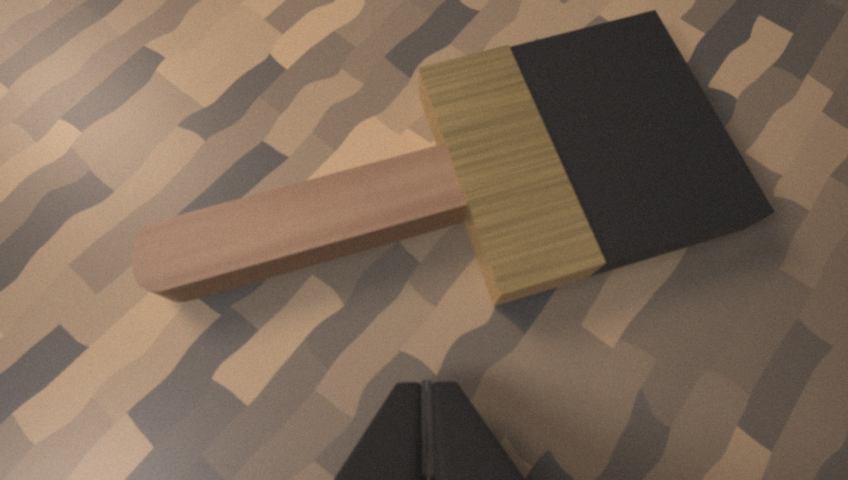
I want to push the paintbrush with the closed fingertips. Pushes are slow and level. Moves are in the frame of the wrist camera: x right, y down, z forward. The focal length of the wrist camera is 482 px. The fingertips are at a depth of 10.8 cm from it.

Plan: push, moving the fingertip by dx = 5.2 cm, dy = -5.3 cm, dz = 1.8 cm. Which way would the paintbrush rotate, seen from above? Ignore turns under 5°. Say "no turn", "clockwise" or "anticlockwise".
anticlockwise

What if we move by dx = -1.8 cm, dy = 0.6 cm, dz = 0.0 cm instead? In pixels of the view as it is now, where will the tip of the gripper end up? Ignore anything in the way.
(344, 425)

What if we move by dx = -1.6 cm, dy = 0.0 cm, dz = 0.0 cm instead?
(353, 400)
